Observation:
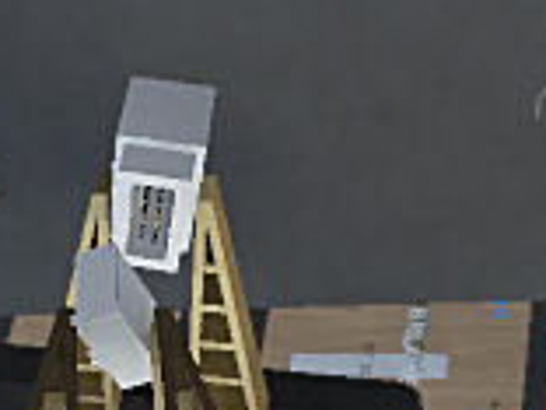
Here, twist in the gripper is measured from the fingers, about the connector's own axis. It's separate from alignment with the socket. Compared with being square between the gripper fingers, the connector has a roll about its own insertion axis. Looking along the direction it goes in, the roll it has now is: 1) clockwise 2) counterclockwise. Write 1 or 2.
2
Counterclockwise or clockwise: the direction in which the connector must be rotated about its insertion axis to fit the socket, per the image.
clockwise
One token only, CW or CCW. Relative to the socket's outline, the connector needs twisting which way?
CW
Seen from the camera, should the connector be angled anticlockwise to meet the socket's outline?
No
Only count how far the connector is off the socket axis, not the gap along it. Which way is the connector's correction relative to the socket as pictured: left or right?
Right
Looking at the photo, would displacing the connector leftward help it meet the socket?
No
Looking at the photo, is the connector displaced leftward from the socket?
Yes
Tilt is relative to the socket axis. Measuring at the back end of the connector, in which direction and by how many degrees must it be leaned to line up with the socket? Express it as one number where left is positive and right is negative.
+12°
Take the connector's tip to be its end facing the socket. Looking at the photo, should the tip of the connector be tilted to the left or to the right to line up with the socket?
To the right.
